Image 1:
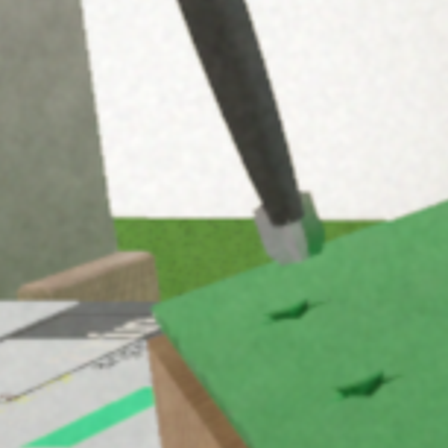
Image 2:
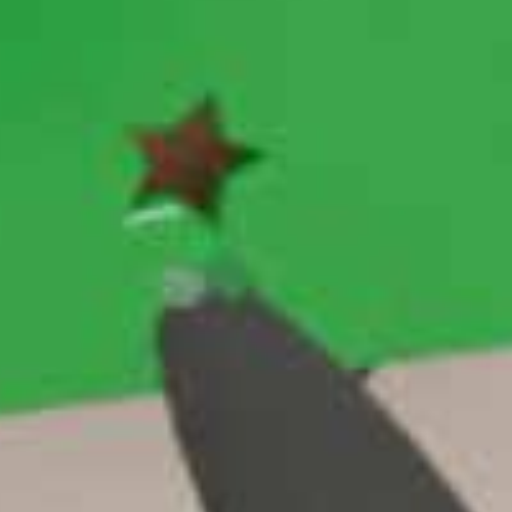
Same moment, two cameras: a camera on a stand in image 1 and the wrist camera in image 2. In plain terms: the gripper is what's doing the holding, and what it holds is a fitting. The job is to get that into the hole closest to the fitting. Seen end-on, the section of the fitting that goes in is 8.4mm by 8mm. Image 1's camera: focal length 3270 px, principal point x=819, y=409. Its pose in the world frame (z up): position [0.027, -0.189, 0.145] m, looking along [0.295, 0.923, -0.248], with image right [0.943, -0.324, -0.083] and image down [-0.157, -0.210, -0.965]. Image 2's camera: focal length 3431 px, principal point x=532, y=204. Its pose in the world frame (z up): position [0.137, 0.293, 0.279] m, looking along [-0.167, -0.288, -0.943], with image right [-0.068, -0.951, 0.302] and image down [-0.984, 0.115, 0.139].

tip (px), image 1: x=301, y=258
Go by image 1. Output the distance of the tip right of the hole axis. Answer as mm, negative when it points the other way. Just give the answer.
-2.1
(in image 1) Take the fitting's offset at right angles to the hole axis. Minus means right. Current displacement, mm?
2.1 mm
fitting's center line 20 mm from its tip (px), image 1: x=253, y=120
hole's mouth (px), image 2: x=191, y=167
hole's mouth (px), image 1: x=363, y=386
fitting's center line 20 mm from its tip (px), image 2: x=272, y=413
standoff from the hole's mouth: 19.0 mm
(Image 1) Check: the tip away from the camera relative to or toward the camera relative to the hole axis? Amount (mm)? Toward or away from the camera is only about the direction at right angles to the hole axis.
away, 3.6 mm
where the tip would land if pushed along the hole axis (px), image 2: x=138, y=196
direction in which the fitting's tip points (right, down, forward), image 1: [0.28, 0.91, 0.30]
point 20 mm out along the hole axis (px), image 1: x=316, y=251
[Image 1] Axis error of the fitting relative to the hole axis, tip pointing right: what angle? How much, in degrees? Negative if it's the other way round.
0
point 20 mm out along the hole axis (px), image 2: x=258, y=268
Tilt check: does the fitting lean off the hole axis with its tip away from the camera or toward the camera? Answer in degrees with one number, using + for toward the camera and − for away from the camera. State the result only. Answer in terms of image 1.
0
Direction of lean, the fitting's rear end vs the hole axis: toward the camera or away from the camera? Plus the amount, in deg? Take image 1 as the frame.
0°
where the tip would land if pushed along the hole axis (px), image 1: x=346, y=385
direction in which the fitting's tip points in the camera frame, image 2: [-0.31, -0.34, 0.89]
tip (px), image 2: x=198, y=294
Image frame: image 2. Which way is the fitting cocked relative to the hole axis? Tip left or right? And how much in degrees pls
0°
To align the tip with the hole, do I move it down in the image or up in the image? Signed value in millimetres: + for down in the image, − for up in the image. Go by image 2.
-1.7
